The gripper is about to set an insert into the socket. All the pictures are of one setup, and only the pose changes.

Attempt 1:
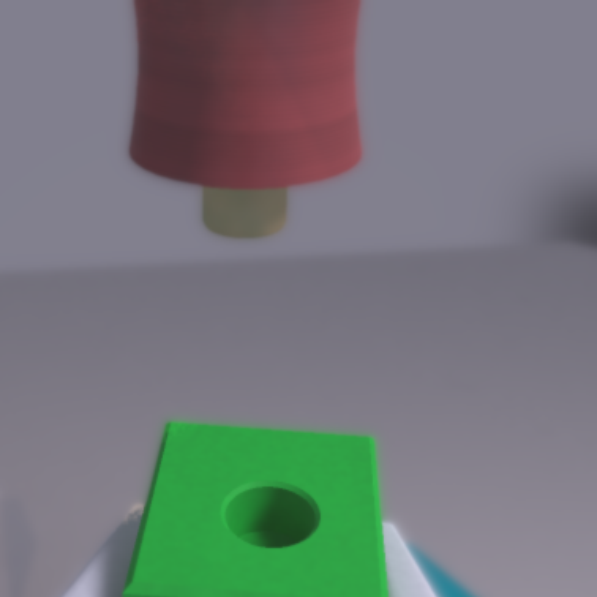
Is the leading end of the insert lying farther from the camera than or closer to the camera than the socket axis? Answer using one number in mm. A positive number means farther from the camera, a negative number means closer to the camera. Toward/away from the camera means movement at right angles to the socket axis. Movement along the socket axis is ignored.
9
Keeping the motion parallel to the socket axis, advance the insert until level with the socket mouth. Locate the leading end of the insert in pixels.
(235, 434)

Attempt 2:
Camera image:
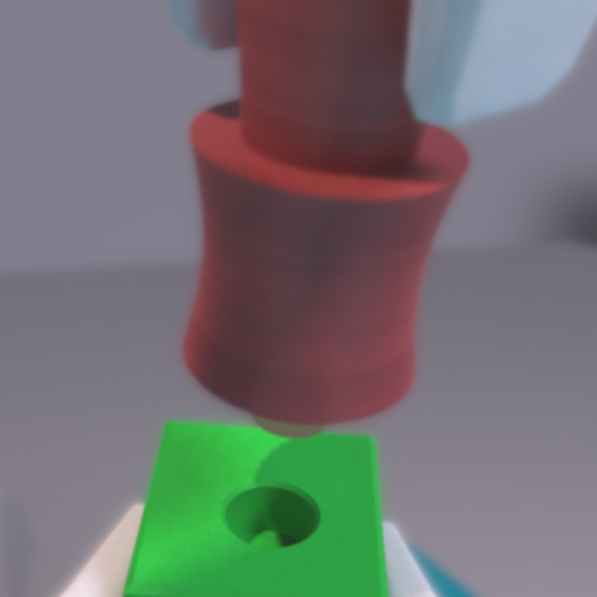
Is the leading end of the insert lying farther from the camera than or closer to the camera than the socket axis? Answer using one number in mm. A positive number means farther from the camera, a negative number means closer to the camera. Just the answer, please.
2
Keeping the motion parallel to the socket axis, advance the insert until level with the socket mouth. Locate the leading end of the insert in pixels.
(282, 499)

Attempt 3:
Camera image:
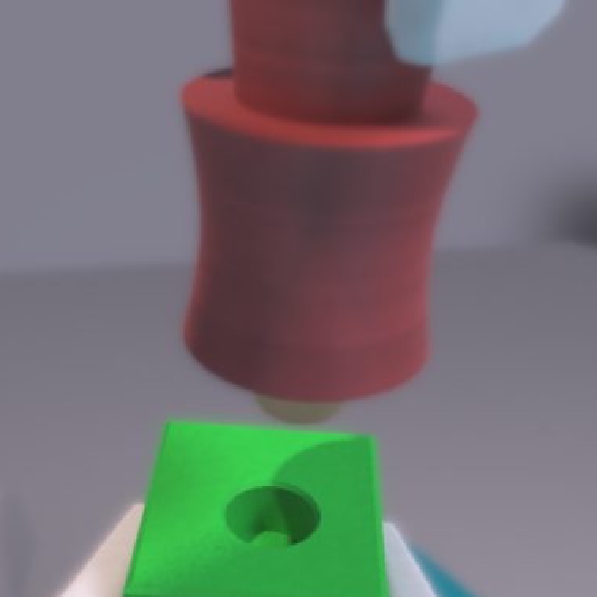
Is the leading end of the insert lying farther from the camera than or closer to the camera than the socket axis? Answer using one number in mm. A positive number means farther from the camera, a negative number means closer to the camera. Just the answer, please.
0
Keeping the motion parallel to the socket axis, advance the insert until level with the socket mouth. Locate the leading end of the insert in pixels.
(287, 516)

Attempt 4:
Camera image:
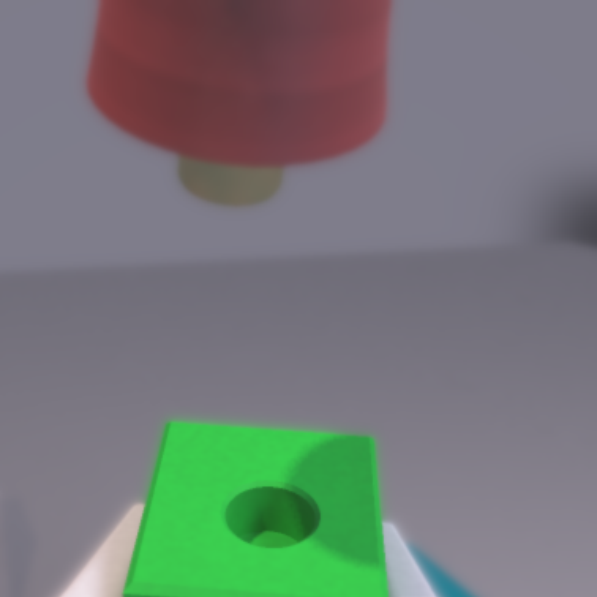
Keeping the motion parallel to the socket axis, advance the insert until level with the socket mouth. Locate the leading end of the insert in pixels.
(220, 511)
